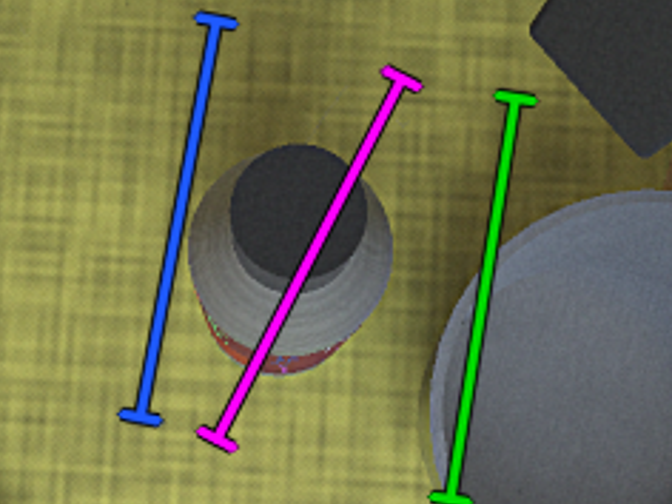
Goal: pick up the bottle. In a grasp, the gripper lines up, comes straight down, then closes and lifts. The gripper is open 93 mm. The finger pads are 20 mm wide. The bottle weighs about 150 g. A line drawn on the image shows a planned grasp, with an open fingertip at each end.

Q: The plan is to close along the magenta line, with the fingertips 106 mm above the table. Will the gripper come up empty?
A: No.
